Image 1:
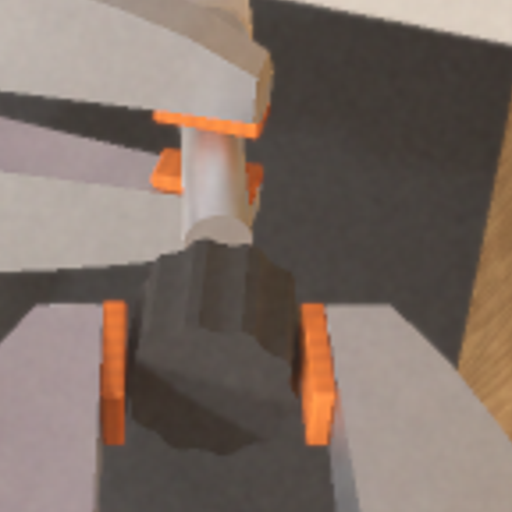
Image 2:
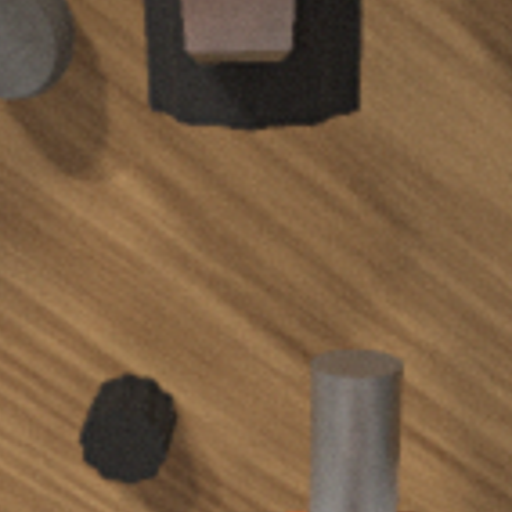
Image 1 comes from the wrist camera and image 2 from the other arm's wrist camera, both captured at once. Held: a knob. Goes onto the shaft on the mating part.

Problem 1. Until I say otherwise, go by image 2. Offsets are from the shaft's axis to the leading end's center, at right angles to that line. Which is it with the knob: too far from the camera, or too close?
Too close to the camera, 1.6 mm.
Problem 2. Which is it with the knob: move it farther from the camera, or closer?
Move it farther from the camera, 1.6 mm.
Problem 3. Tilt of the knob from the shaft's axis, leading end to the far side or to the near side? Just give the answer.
Far side
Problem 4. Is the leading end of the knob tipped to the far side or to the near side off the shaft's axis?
Far side
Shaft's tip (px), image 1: (218, 243)
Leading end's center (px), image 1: (218, 304)
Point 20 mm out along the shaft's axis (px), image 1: (225, 348)
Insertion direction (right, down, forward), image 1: [0.00, -0.69, 0.73]
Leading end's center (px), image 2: (255, 102)
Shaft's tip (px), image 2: (356, 363)
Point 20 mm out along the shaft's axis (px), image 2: (362, 136)
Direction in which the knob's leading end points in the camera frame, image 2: [0.00, 0.83, 0.55]
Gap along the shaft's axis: 22.9 mm
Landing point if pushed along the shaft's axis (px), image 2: (258, 367)
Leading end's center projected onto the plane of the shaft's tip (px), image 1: (211, 182)
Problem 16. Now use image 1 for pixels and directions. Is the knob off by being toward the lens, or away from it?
Toward the lens, 9.1 mm.
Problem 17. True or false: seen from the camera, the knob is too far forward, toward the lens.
True
